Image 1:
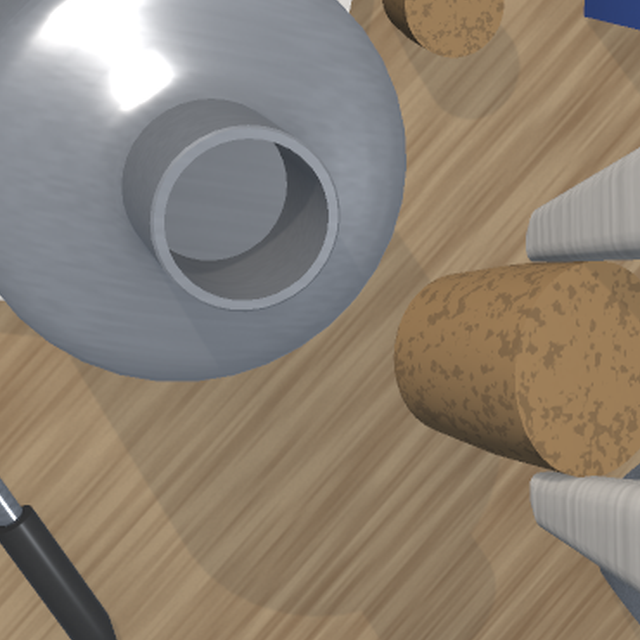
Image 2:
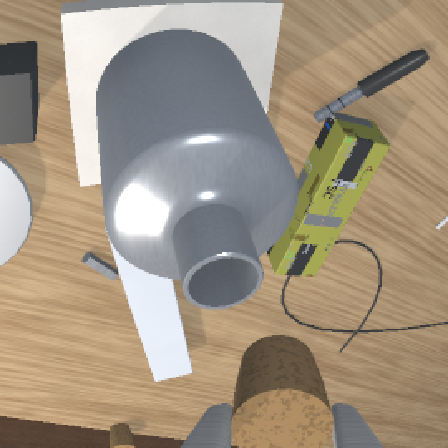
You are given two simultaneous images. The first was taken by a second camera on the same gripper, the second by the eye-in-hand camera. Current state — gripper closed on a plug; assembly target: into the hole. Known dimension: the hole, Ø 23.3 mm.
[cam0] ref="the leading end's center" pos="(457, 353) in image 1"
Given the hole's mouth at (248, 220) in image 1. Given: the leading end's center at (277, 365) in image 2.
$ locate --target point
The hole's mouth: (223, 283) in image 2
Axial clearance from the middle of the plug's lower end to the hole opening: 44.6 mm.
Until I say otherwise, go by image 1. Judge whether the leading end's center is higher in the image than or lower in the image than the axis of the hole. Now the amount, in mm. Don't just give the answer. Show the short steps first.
Leading end at (457, 353), hole at (248, 220)
Gap along the axis ≈ 44.6 mm
Pushed straight in, it lands at (348, 262)
Its miss has a component of 52.3 px toward the bottom of the picture
Scale that way ≈ 6.78 px/mm
Offset = 52.3 / 6.78 = 7.7 mm
Answer: 7.7 mm lower

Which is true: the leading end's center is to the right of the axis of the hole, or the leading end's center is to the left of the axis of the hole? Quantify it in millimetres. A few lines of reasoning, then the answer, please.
Leading end at (457, 353), hole at (248, 220)
Gap along the axis ≈ 44.6 mm
Pushed straight in, it lands at (348, 262)
Its miss has a component of 98.2 px to the right
Scale that way ≈ 6.88 px/mm
Offset = 98.2 / 6.88 = 14.3 mm
Answer: 14.3 mm right

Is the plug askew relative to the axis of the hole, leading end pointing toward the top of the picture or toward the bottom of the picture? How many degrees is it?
9 degrees down

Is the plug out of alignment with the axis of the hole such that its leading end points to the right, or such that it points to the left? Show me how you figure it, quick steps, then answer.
Leading end at (457, 353)
20 mm back along its center line: (574, 366)
If it were straight, that would be at (522, 408)
The difference has a component of 57.6 px to the right
At about 8.44 px/mm, that's 57.6 / 8.44 = 6.8 mm
Its back end leans asin(6.8 / 20) = 20° that way, so its leading end points to the left
Answer: left
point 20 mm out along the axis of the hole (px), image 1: (284, 254)
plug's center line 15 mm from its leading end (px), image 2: (280, 403)
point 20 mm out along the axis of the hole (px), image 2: (237, 330)
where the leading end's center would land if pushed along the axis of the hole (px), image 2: (239, 247)

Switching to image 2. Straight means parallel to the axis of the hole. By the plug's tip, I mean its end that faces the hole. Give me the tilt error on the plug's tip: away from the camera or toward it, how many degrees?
Away from the camera, 20°

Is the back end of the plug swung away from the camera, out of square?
No
